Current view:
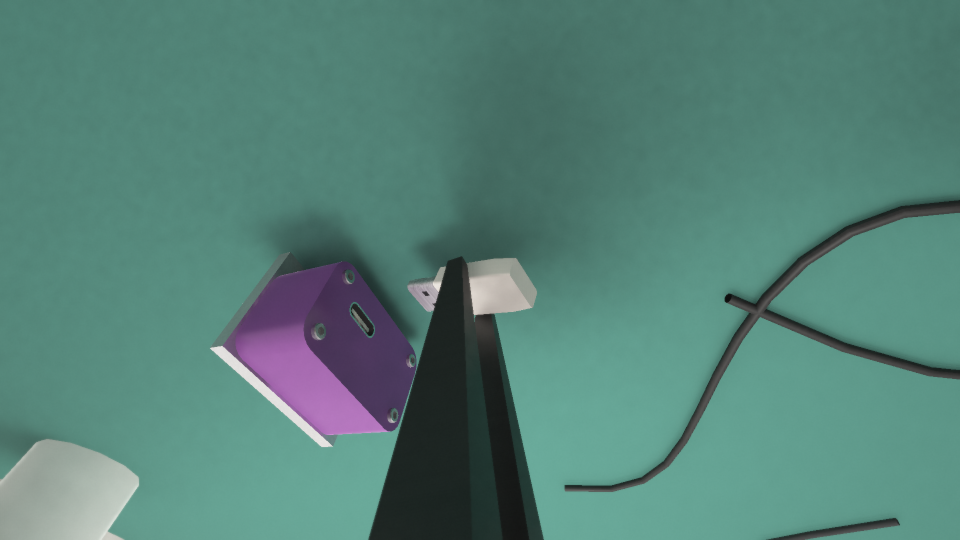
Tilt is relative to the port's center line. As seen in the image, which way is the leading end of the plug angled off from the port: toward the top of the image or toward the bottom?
top

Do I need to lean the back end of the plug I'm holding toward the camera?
No.

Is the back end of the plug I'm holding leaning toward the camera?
Yes.

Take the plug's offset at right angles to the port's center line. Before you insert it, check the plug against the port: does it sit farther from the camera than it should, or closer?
Farther

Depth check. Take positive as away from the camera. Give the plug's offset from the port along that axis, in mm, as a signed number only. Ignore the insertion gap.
+4.4

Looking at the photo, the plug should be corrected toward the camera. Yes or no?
Yes

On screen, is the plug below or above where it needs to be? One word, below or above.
above
